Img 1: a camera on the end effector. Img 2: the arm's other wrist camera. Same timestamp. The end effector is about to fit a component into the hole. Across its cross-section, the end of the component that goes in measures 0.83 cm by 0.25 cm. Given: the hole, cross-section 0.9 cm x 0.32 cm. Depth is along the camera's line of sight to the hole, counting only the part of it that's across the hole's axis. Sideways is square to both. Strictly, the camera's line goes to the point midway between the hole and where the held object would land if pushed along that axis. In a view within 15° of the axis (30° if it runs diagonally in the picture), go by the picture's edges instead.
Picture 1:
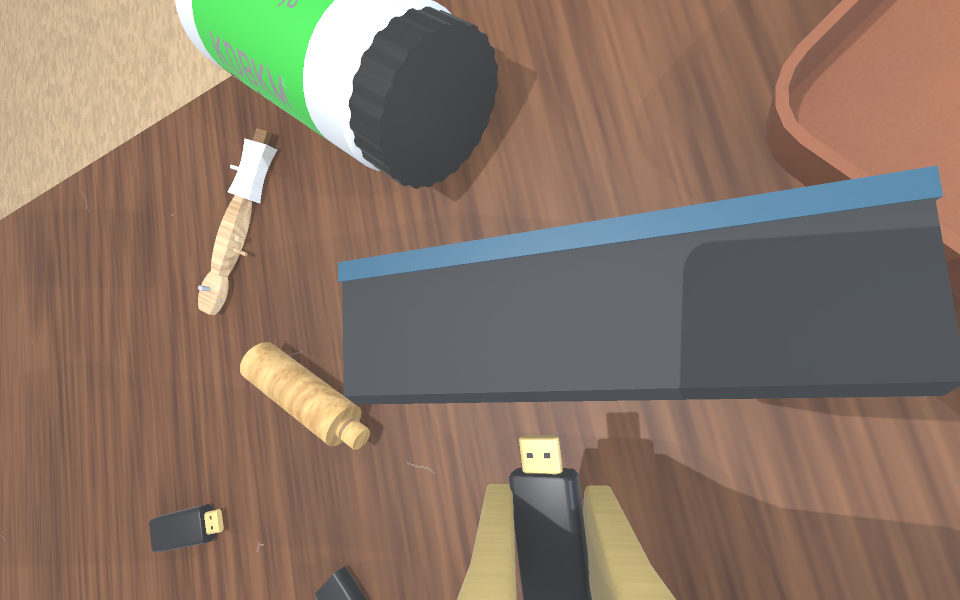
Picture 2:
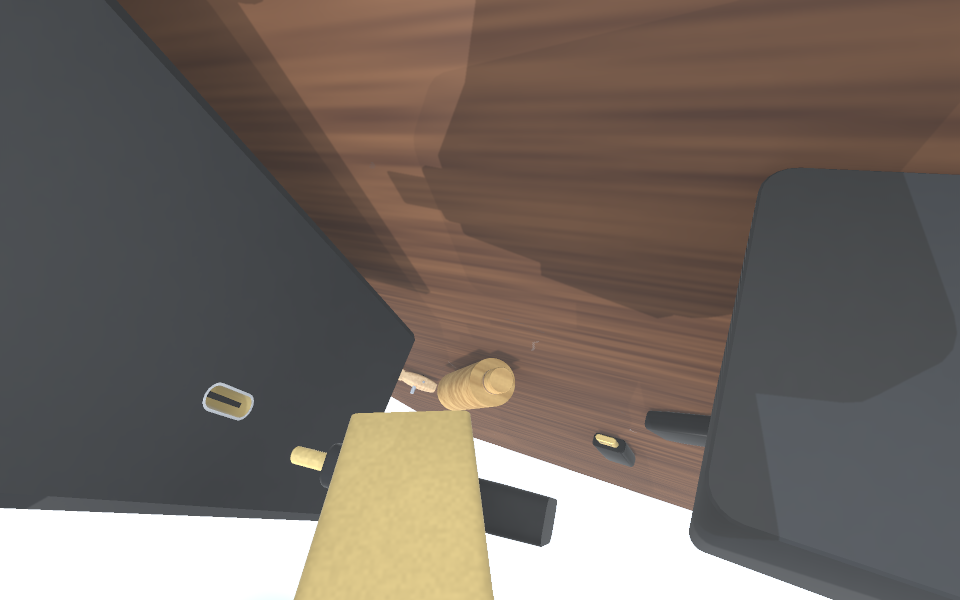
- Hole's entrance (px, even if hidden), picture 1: (595, 395)
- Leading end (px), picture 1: (538, 437)
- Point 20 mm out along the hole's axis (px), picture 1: (603, 499)
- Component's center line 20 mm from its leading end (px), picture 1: (550, 537)
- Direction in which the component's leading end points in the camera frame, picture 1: [-0.11, -0.99, 0.04]
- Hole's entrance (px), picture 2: (229, 402)
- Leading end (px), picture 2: (305, 456)
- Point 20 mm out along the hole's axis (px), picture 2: (350, 449)
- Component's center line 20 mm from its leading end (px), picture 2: (426, 488)
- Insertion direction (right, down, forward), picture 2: [-0.92, -0.24, 0.32]
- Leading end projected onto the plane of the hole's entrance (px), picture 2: (265, 439)
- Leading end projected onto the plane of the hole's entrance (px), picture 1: (535, 397)
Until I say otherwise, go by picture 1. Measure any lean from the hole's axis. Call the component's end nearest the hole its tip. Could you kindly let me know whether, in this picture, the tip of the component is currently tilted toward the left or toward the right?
The tip is tilted toward the left.
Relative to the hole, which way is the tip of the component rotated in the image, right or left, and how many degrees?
Left, 3 degrees
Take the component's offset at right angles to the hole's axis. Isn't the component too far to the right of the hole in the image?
No
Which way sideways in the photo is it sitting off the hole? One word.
left
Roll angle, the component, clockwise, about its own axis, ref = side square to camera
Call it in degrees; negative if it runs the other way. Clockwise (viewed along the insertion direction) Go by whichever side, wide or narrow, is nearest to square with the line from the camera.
-21
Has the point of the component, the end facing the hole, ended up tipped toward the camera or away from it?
Toward the camera
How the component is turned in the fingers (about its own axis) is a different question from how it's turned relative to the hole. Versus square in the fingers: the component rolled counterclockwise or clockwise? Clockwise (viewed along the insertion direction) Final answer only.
Counterclockwise
